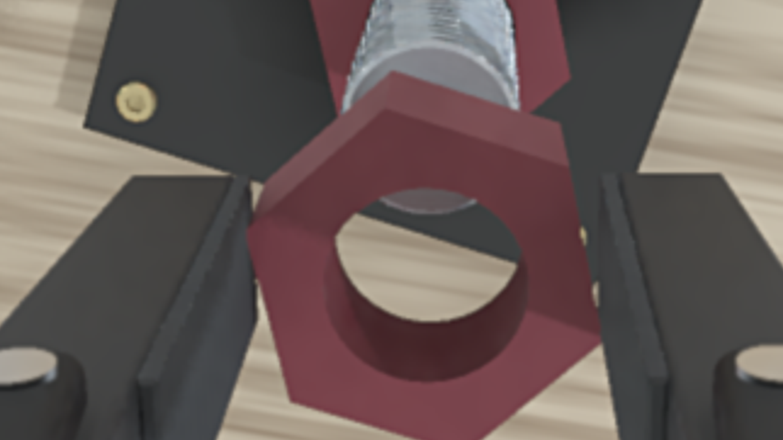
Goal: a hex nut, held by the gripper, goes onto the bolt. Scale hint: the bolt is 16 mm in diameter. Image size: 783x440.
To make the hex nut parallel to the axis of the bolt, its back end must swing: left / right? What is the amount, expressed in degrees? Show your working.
Leading end at [429, 233]
10 mm back along its center line: [427, 272]
If it were straight, that would be at [425, 273]
The difference has a component of 1.0 px right
At about 12.41 px/mm, that's 1.0 / 12.41 = 0.1 mm
Its back end leans asin(0.1 / 10) = 1° that way, so its leading end points left
So: 1° left

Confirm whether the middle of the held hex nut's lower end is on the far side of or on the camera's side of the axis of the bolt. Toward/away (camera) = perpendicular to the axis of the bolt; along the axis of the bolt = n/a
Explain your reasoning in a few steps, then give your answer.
Leading end at [429, 233], bolt at [429, 130]
Gap along the axis ≈ 1.4 mm
Pushed straight on, it lands at [430, 227]
Its miss has a component of 96.7 px away from the camera
Scale that way ≈ 11.07 px/mm
Offset = 96.7 / 11.07 = 8.7 mm
So: Far side

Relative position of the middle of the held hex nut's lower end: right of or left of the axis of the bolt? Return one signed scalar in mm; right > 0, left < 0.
0.9

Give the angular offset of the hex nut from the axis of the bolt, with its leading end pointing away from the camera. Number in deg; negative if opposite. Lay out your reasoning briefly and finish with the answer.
Leading end at [429, 233]
10 mm back along its center line: [427, 272]
If it were straight, that would be at [425, 273]
The difference has a component of 1.4 px towards the camera
At about 11.63 px/mm, that's 1.4 / 11.63 = 0.1 mm
Its back end leans asin(0.1 / 10) = 1° that way, so its leading end points away from the camera
So: 1

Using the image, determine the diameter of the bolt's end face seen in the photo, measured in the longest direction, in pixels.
169

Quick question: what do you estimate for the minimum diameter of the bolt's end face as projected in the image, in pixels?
162

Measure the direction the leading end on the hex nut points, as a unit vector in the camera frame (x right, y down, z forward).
[0.00, -0.31, 0.95]

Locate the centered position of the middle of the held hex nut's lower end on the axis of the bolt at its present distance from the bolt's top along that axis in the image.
[429, 135]

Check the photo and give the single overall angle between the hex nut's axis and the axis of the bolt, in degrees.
1
